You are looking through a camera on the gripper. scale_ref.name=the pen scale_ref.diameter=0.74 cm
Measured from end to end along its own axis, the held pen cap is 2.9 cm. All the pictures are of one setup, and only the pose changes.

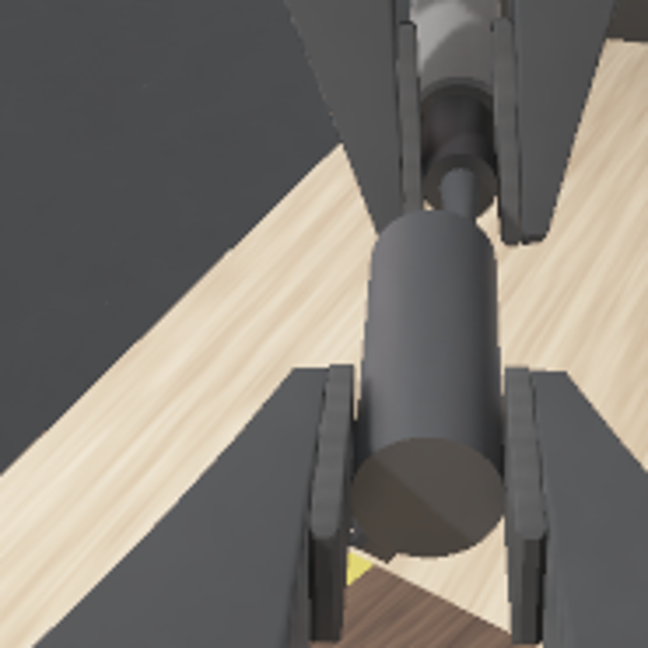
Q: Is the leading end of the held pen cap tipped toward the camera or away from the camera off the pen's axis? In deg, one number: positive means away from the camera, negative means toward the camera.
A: -7
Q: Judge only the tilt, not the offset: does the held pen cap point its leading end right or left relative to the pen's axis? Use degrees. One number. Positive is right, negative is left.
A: 1
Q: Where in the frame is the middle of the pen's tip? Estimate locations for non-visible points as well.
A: (462, 231)
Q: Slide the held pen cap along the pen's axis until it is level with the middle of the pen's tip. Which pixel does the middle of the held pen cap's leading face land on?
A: (434, 222)

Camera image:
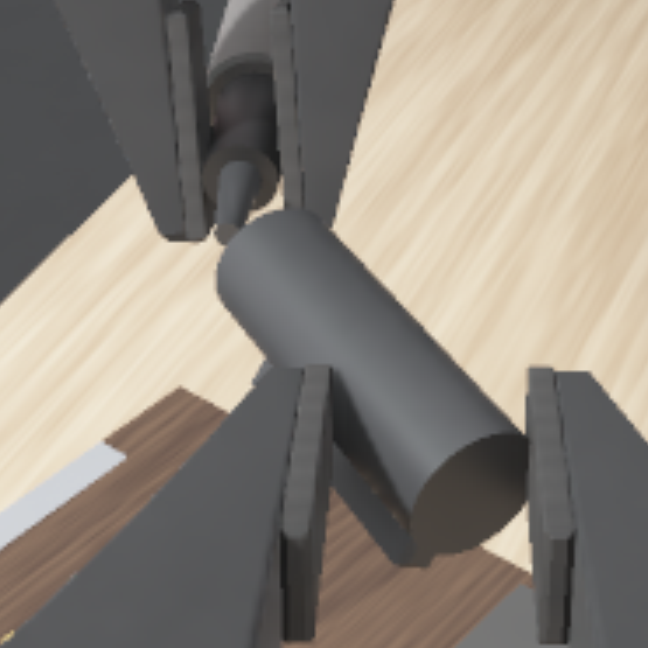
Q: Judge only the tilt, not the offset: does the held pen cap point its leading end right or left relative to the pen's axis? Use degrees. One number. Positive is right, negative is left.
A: -32
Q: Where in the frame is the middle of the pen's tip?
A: (227, 235)
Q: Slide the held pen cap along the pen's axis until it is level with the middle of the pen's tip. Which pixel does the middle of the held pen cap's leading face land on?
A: (281, 214)

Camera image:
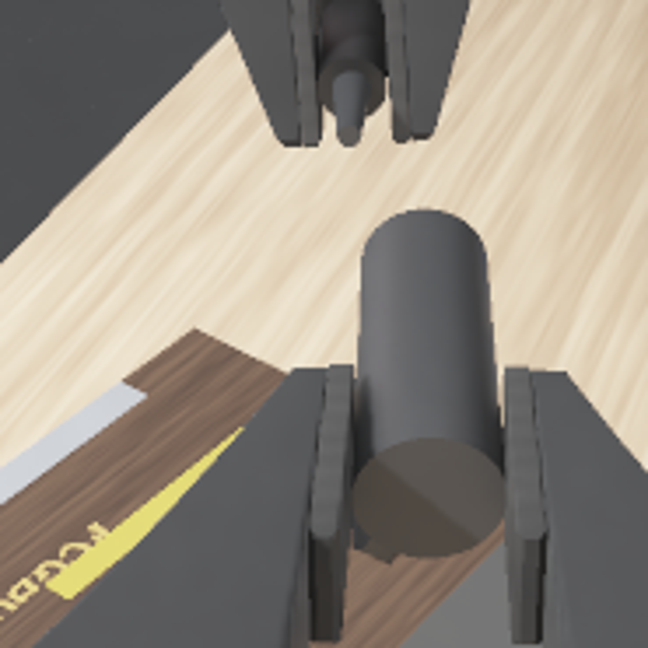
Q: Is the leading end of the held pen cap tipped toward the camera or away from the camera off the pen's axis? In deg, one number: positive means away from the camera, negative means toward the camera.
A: 0
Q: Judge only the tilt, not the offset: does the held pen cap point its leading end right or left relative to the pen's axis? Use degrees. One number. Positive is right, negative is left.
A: 0
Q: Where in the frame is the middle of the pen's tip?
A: (349, 136)
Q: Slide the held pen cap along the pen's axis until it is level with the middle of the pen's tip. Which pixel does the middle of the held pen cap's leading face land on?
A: (421, 139)

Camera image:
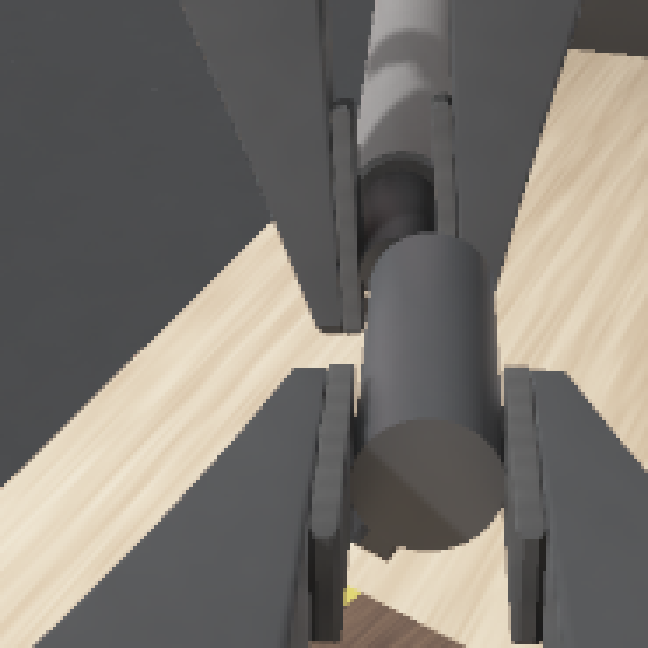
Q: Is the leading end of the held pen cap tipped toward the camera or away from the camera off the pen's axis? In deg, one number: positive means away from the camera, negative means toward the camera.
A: 0
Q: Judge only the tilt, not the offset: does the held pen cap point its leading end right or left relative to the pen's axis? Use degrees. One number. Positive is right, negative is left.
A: 0
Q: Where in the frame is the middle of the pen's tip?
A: (394, 322)
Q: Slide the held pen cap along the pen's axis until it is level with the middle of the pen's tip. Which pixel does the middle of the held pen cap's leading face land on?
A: (432, 280)

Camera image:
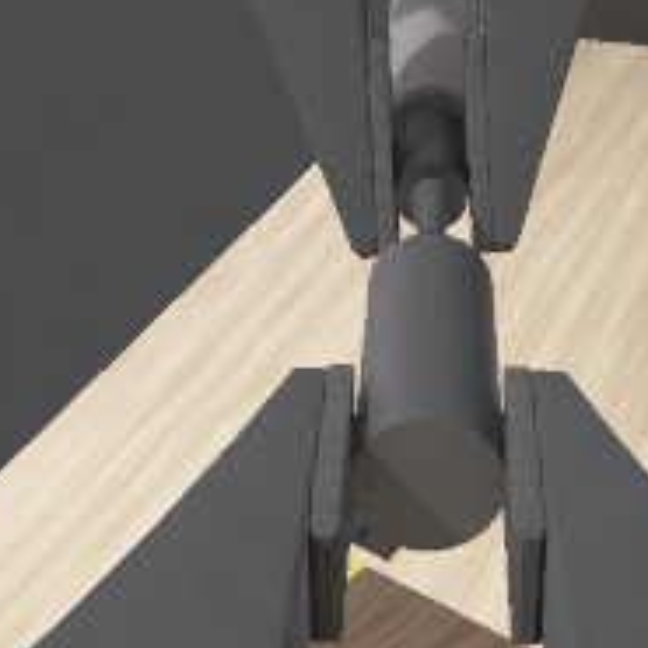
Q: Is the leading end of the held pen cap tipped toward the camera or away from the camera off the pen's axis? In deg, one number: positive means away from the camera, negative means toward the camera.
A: 0
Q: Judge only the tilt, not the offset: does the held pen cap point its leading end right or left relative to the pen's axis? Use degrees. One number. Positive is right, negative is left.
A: 0
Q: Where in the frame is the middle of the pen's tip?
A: (431, 241)
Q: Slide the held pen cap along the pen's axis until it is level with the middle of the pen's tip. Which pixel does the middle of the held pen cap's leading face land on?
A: (431, 241)

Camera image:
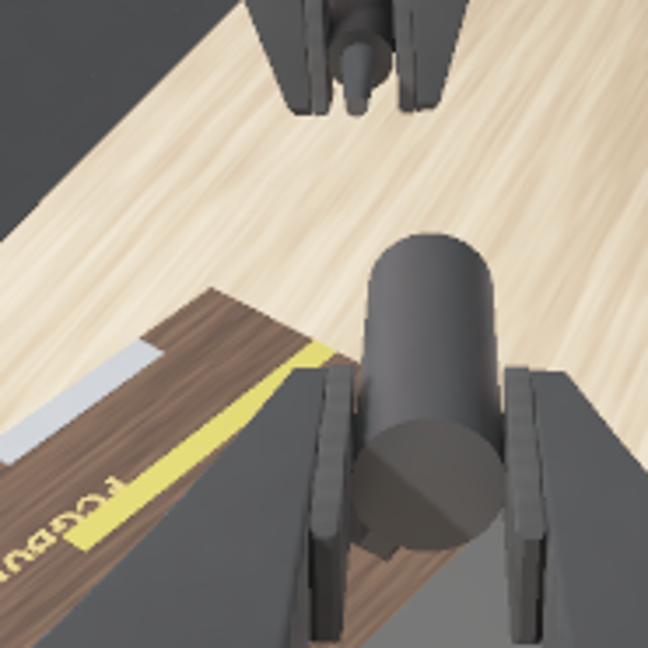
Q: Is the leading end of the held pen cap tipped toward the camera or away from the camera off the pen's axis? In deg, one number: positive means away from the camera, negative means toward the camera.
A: 8
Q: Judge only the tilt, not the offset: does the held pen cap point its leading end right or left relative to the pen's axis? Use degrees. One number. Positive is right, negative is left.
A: 1
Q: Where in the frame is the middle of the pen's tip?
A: (356, 106)
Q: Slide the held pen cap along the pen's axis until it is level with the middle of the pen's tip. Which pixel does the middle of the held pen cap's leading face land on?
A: (431, 122)

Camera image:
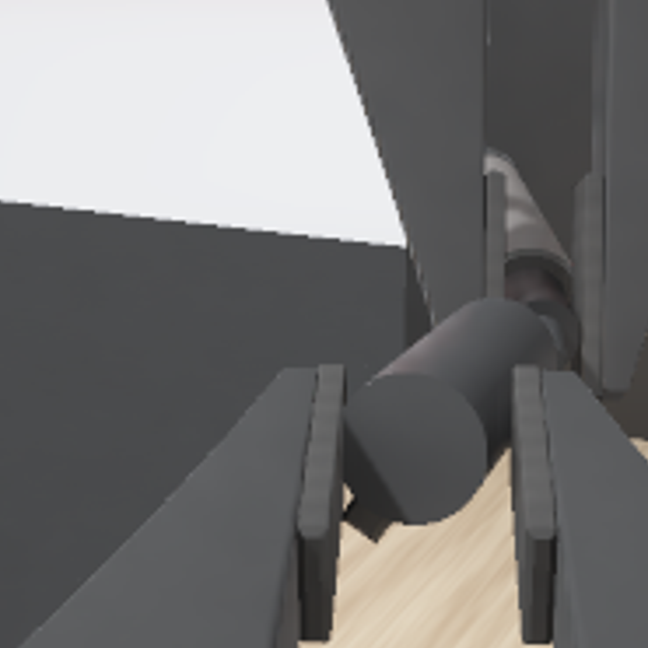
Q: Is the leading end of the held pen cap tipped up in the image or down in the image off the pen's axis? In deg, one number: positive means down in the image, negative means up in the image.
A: 1
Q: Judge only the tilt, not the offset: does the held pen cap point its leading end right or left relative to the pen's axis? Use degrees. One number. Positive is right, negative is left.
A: 14
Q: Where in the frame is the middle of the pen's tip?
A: (552, 361)
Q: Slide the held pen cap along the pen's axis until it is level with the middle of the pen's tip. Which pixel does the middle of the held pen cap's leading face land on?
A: (496, 354)

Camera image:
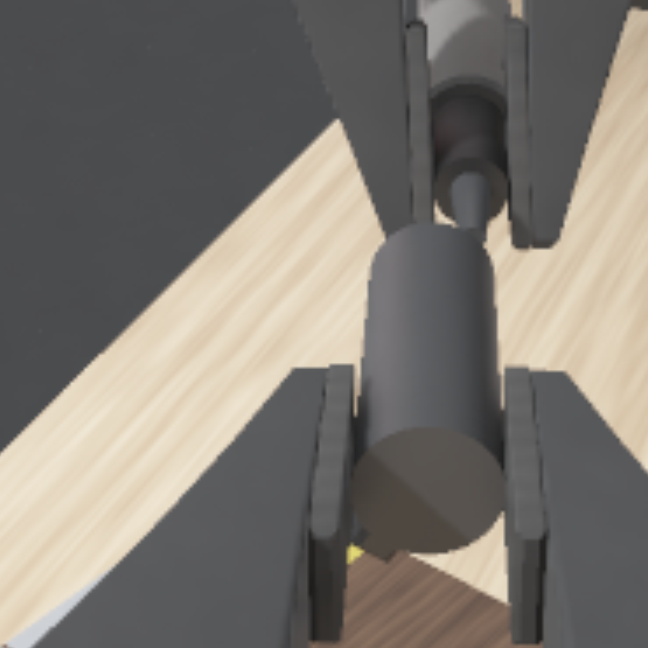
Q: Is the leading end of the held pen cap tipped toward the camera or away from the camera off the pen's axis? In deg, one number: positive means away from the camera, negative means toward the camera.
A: -2
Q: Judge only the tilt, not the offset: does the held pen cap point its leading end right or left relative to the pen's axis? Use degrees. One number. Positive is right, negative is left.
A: 0
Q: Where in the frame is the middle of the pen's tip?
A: (472, 239)
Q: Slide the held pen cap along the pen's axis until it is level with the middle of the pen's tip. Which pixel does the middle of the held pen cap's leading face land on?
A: (432, 246)
